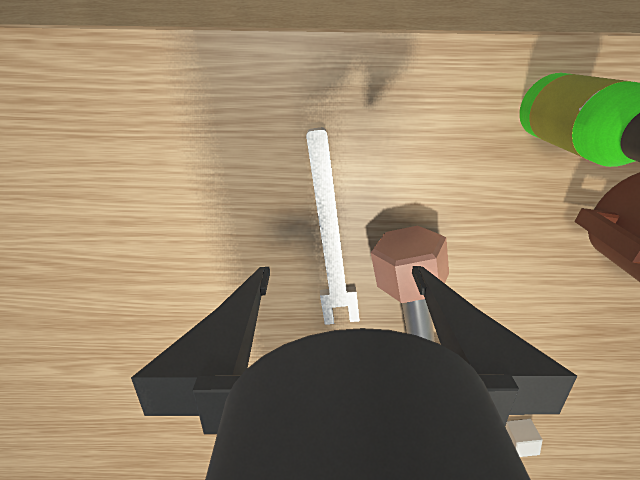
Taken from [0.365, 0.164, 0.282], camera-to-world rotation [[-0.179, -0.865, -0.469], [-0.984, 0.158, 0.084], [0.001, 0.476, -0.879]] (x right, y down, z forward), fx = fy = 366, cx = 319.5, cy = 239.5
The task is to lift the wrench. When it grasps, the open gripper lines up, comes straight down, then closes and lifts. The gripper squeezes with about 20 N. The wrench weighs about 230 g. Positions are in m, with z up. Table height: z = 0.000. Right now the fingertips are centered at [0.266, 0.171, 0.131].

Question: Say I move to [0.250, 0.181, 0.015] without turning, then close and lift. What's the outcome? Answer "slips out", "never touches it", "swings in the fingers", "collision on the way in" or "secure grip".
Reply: never touches it

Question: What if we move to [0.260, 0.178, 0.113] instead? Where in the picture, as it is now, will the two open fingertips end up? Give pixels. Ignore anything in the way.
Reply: [264, 262] and [392, 262]

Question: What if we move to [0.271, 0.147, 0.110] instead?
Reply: [316, 234] and [448, 233]

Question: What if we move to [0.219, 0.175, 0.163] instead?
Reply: [276, 390] and [423, 389]

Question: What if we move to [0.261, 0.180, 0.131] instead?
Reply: [255, 281] and [394, 280]

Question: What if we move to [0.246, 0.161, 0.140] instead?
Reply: [296, 310] and [438, 309]

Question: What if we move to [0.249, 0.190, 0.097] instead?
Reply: [252, 268] and [369, 267]

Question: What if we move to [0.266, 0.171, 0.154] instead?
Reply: [263, 299] and [424, 299]

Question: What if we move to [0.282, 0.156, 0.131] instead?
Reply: [293, 236] and [442, 236]
